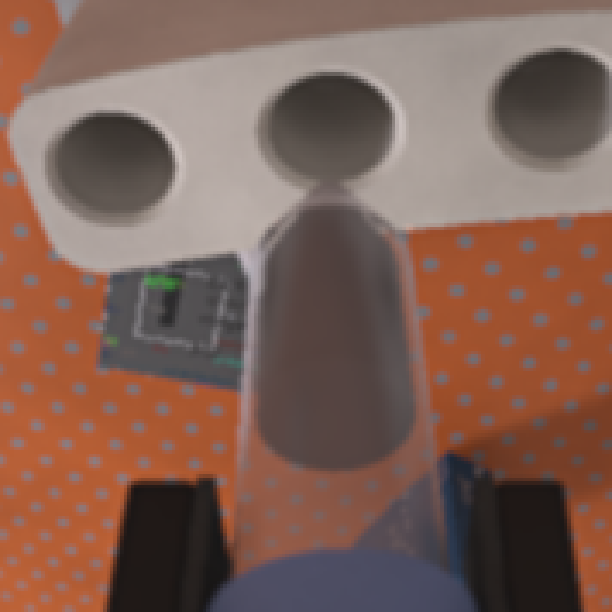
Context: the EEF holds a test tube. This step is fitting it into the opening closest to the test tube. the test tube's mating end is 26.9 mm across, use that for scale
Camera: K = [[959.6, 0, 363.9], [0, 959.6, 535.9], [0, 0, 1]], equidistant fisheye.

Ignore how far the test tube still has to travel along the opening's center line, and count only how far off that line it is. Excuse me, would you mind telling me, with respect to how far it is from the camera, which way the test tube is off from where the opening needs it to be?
Too near the camera
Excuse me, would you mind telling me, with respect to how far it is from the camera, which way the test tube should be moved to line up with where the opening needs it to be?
Farther from the camera
